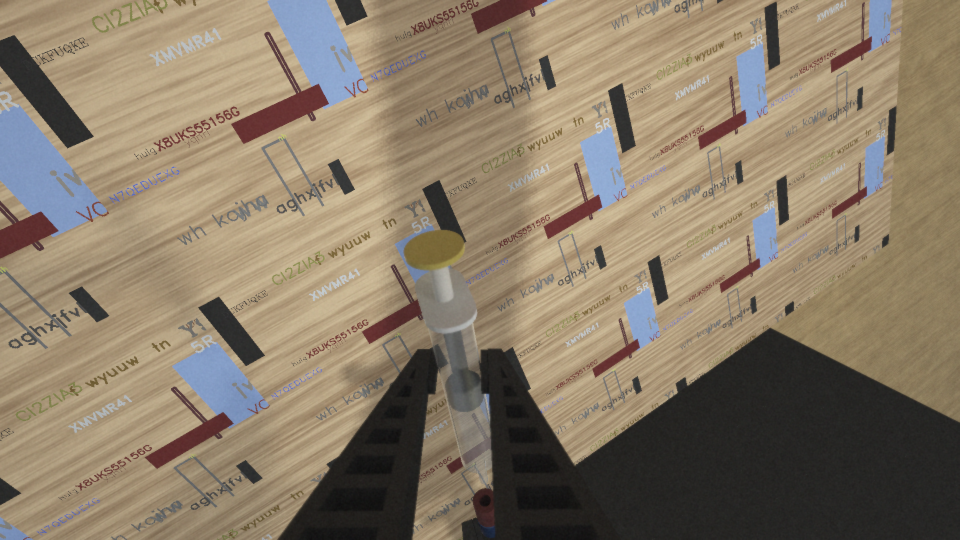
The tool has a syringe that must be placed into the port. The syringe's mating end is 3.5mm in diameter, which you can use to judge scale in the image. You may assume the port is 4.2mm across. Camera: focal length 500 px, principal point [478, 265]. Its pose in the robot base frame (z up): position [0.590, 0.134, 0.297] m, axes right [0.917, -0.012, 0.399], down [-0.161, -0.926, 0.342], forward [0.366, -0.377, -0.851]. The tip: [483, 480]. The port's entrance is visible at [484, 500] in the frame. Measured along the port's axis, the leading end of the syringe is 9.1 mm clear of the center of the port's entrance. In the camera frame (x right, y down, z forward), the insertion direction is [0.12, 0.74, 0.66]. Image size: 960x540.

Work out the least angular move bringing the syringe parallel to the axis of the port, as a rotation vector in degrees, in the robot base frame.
[5, 1, 2]
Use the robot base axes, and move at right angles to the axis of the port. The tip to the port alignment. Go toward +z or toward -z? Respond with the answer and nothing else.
+z
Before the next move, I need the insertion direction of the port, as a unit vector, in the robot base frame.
[0.23, -0.94, -0.27]
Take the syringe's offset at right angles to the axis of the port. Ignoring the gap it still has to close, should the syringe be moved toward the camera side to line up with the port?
Yes
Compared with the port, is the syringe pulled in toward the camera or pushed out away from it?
Pushed out
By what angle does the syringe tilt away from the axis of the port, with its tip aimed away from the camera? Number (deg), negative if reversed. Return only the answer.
-5
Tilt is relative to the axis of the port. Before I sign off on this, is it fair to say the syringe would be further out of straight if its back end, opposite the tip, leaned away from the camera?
Yes
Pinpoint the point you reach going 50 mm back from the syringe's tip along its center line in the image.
[463, 386]
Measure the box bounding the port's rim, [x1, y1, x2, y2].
[479, 494, 490, 506]
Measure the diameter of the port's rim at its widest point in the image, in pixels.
12 px
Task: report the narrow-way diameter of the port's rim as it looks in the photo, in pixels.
12 px
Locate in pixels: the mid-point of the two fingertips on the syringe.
[459, 354]
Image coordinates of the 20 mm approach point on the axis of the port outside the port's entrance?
[478, 474]
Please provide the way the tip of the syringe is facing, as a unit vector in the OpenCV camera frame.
[0.12, 0.80, 0.59]
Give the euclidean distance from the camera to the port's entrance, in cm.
19.6 cm
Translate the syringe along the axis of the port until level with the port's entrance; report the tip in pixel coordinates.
[486, 491]
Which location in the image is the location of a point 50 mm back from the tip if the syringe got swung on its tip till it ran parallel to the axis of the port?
[464, 399]
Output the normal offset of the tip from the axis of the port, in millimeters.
3.1 mm
